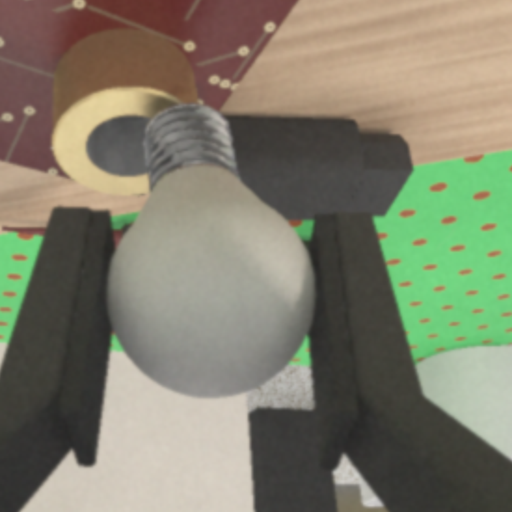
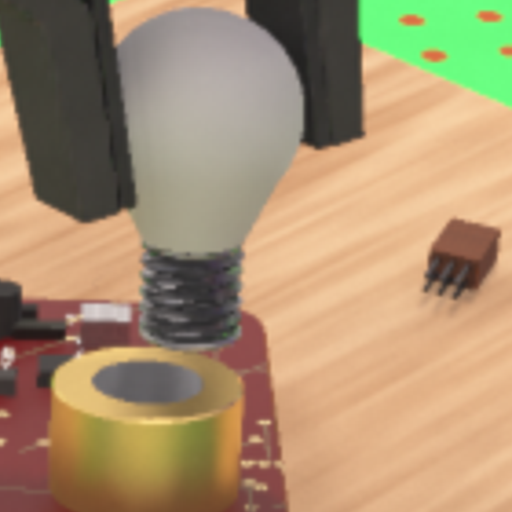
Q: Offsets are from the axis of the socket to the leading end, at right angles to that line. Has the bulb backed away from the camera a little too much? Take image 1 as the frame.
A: No

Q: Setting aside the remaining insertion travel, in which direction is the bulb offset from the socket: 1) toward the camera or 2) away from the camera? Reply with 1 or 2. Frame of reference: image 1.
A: 1

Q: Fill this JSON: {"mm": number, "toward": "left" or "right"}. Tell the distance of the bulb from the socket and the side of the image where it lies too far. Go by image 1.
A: {"mm": 9.4, "toward": "right"}

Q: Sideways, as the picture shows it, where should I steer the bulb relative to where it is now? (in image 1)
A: Further left
